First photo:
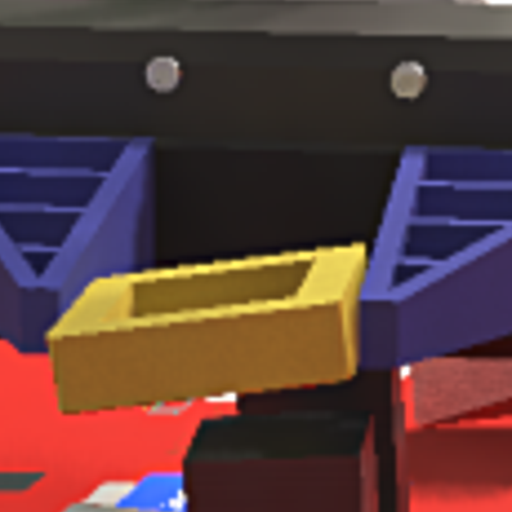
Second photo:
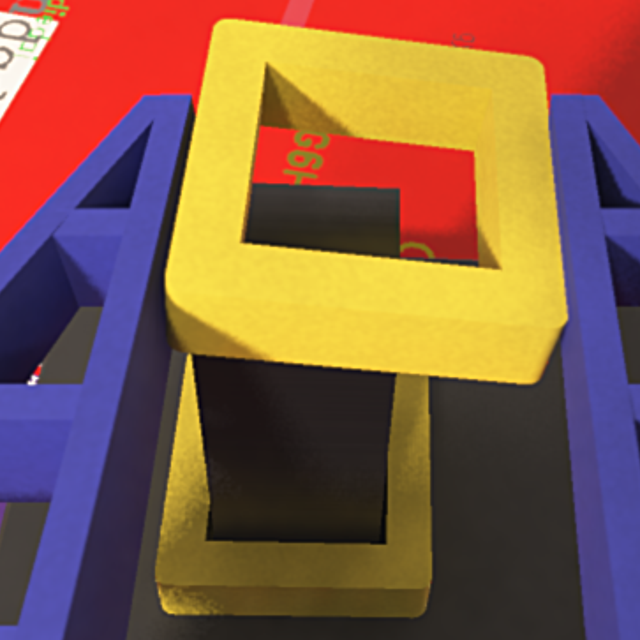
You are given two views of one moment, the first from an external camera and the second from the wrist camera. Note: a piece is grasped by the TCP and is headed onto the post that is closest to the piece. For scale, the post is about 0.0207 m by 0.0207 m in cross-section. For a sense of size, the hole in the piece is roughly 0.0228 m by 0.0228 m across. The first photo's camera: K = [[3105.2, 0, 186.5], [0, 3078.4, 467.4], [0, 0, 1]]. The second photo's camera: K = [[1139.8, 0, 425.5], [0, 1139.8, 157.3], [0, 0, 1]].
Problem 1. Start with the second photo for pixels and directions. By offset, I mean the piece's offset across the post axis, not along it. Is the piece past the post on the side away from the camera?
No
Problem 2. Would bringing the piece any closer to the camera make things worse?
Yes
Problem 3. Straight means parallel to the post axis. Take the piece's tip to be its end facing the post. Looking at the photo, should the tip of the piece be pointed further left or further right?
It should be pointed further right.
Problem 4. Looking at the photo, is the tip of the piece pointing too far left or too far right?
It's pointing too far left.
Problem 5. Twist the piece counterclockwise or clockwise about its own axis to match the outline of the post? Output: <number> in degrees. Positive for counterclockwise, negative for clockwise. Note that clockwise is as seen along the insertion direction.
1
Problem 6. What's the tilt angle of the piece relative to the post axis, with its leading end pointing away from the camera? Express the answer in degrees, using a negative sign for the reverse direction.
1
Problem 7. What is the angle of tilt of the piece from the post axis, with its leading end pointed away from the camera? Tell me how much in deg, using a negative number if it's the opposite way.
1
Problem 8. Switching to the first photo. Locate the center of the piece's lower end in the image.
(222, 365)
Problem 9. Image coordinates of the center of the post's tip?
(279, 435)
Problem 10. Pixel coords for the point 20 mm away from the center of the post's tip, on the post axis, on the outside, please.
(268, 271)
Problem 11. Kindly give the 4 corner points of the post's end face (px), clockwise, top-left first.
(202, 416), (372, 410), (360, 455), (181, 462)
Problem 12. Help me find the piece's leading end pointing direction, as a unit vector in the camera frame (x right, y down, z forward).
[0.16, 0.96, 0.24]
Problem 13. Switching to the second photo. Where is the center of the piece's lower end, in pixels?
(364, 222)
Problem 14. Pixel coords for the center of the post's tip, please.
(301, 258)
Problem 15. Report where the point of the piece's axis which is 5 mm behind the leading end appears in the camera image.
(371, 189)
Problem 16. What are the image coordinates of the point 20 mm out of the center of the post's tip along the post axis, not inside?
(300, 123)
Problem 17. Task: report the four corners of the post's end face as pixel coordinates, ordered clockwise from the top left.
(212, 180), (399, 188), (399, 344), (188, 337)
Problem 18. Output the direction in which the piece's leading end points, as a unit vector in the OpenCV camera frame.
[-0.16, 0.67, 0.73]
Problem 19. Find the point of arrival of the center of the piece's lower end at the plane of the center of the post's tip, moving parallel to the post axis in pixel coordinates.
(361, 274)
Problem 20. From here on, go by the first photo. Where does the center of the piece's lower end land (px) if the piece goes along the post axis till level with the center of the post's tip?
(227, 433)
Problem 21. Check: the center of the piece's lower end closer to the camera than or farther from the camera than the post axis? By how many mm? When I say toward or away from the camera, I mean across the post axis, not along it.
farther, 2.6 mm
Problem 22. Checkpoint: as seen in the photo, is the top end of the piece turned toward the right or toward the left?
left
